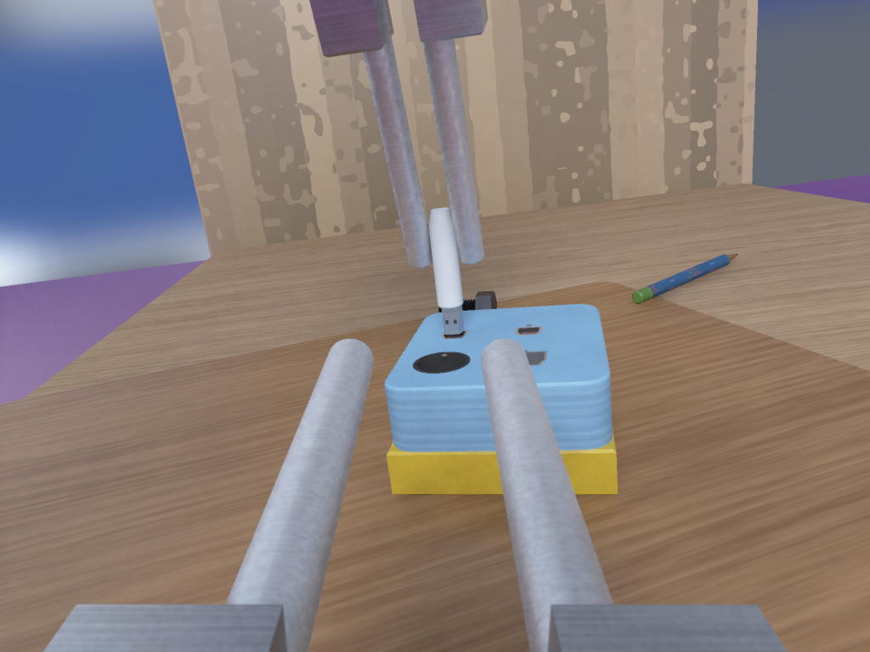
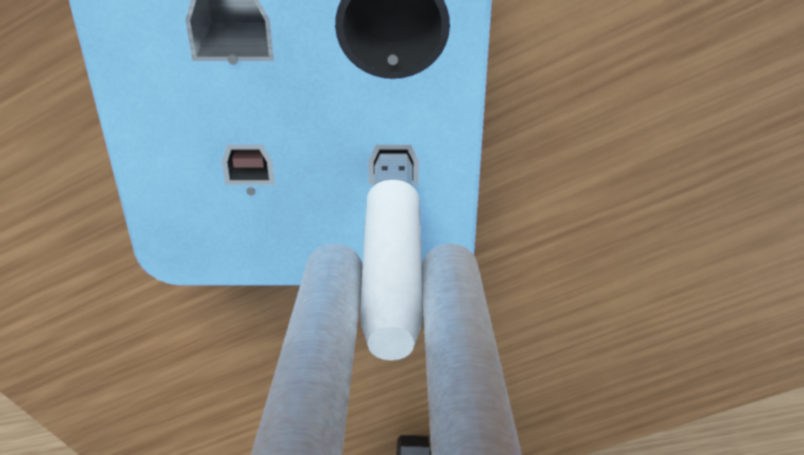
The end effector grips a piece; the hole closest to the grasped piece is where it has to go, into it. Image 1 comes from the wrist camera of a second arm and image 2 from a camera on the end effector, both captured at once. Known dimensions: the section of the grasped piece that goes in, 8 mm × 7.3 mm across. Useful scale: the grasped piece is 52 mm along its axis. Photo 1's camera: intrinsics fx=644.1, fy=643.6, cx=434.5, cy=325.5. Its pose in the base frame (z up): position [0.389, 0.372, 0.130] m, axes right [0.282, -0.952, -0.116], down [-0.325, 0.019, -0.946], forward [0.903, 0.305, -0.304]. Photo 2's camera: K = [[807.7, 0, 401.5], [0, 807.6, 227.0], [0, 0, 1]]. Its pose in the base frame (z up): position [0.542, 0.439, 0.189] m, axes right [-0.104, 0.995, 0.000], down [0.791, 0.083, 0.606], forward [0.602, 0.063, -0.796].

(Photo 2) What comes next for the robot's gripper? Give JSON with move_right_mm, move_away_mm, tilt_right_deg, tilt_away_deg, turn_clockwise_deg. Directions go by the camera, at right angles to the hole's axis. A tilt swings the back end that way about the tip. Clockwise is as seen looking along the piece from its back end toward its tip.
{"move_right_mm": 0.0, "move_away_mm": -0.1, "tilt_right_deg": 0, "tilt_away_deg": 0, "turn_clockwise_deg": 0}
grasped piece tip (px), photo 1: (453, 332)
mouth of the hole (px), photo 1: (454, 334)
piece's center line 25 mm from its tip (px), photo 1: (447, 274)
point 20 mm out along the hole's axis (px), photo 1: (449, 289)
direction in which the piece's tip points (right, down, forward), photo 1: [0.12, 0.95, 0.30]
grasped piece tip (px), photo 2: (393, 168)
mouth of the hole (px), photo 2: (393, 164)
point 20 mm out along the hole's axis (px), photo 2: (392, 220)
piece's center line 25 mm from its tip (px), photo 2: (392, 240)
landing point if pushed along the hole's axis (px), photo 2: (393, 165)
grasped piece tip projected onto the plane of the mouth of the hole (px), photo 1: (454, 334)
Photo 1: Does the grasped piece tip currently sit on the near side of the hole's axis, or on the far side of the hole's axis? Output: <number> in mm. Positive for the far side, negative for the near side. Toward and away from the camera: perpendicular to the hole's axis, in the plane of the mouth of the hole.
+0.1
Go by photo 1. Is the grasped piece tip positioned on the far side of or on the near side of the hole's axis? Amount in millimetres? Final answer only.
0.1 mm to the far side
